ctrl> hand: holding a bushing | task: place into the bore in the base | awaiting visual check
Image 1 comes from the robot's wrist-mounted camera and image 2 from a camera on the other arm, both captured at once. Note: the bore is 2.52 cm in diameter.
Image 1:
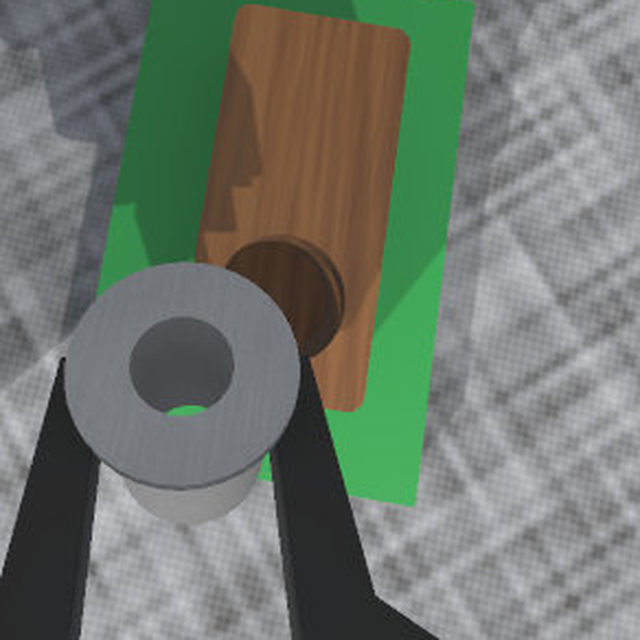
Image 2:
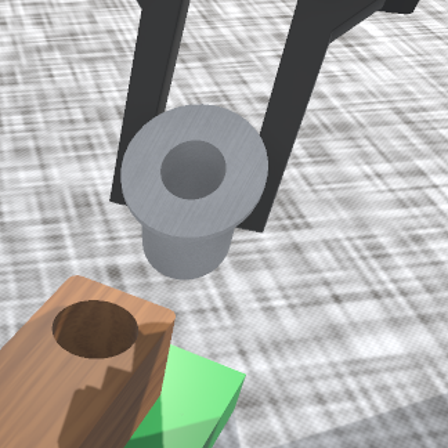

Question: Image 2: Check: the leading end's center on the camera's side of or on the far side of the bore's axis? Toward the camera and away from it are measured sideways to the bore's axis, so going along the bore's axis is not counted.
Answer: far side
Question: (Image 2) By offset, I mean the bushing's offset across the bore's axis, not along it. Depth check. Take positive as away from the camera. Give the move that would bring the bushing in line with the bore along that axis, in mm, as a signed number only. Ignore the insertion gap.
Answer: -19.9
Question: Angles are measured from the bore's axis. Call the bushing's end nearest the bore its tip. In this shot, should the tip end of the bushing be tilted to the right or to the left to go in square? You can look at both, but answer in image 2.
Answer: It should be tilted to the left.
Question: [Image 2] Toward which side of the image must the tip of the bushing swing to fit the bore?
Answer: Left
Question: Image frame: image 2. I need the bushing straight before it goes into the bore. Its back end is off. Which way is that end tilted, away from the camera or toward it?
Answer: Toward the camera.
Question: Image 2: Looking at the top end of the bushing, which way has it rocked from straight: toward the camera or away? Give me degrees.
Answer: Toward the camera, 29.2°
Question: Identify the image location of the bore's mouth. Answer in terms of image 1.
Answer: (281, 299)
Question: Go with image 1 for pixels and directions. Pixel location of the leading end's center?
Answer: (190, 447)
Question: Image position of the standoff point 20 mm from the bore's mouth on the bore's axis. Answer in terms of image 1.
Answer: (292, 300)
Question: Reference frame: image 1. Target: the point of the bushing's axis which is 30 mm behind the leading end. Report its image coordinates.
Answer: (182, 372)
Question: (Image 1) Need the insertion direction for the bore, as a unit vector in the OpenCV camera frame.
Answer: [-0.01, 0.18, 0.98]
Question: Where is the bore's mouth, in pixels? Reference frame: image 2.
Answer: (95, 328)
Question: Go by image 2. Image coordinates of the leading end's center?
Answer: (186, 238)
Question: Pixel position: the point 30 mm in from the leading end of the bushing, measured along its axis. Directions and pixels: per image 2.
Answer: (192, 176)
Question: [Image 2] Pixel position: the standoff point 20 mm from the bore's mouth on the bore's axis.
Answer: (98, 271)
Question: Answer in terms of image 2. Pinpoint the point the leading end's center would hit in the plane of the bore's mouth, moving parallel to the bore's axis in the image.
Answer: (176, 292)
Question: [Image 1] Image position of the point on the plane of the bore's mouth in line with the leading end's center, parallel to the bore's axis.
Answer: (190, 430)
